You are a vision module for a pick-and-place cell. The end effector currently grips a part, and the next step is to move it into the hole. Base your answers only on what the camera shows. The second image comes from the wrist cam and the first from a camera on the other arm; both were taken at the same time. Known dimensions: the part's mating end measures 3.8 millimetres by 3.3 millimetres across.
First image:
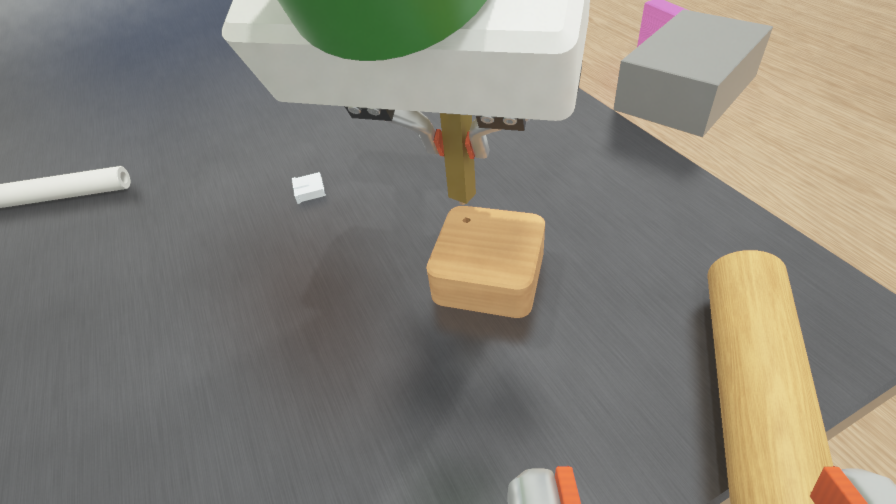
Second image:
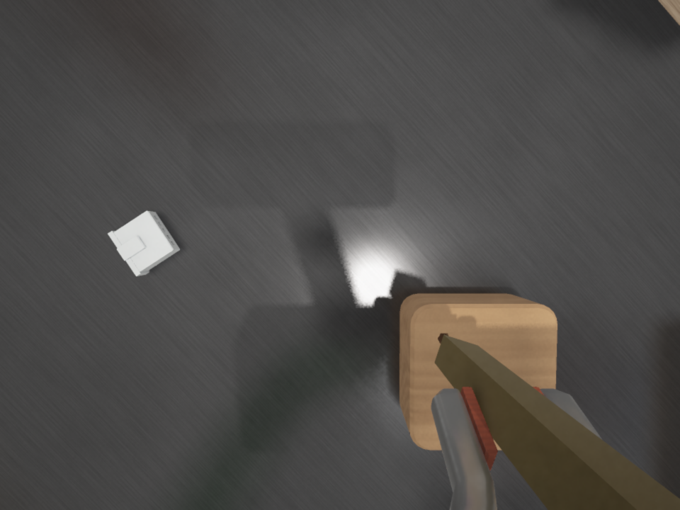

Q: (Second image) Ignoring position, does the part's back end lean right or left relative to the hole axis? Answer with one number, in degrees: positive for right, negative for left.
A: 0.4
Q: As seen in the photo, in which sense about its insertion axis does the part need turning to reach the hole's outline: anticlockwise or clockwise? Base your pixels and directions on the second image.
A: anticlockwise
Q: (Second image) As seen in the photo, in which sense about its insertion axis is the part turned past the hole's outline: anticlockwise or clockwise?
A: clockwise
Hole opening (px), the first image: (466, 220)
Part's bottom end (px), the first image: (462, 202)
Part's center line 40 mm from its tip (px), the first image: (457, 132)
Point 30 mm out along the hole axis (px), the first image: (462, 172)
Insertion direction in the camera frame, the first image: [0.09, 0.70, 0.71]
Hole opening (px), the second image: (444, 338)
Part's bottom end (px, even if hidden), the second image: (450, 348)
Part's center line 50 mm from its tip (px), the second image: (559, 455)
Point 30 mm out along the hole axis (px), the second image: (481, 375)
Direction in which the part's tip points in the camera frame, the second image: [-0.01, -0.03, 1.00]
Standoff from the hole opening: 11 mm
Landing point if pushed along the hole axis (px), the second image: (440, 338)
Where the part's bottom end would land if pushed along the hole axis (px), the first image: (464, 219)
